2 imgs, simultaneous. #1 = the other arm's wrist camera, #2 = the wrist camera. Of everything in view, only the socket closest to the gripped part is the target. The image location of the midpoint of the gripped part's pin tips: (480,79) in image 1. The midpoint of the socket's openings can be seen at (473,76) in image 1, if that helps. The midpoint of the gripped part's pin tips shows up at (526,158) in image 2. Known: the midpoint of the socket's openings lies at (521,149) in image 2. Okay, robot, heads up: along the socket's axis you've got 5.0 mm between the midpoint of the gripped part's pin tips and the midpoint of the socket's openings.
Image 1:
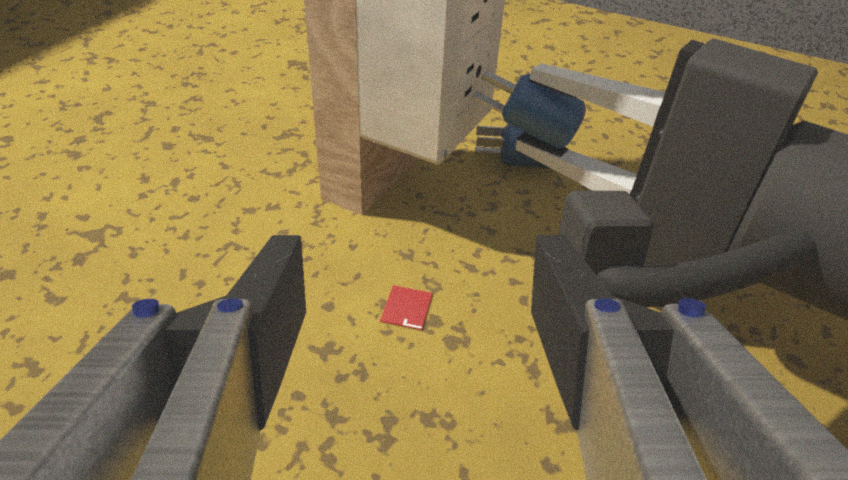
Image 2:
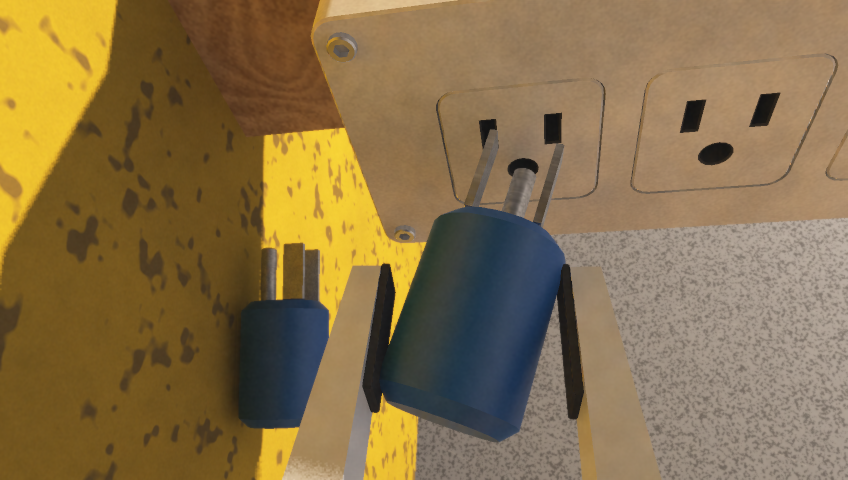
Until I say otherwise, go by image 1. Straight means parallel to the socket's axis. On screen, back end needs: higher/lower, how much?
Higher, 10°
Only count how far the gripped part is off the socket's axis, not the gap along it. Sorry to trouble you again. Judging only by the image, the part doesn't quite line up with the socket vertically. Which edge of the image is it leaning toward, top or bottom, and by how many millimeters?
Bottom, 0.6 mm
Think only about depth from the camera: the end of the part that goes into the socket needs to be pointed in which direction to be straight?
Away from the camera
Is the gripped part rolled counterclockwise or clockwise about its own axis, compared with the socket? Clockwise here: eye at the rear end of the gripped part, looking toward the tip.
Clockwise
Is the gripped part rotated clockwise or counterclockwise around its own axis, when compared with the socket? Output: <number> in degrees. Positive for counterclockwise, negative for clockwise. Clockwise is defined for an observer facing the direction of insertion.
-5
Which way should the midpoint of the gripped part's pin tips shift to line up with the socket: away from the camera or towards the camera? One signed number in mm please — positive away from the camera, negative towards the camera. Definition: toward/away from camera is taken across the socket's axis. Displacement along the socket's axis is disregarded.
2.7
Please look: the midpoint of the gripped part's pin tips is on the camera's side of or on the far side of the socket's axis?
Camera's side
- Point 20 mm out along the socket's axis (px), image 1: (510,86)
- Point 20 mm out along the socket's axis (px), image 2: (526,226)
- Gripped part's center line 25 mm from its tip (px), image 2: (490,271)
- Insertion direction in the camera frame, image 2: [0.06, -0.81, 0.58]
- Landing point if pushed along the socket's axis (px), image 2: (525,140)
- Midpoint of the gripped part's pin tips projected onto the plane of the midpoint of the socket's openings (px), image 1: (471,76)
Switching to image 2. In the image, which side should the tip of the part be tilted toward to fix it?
Left
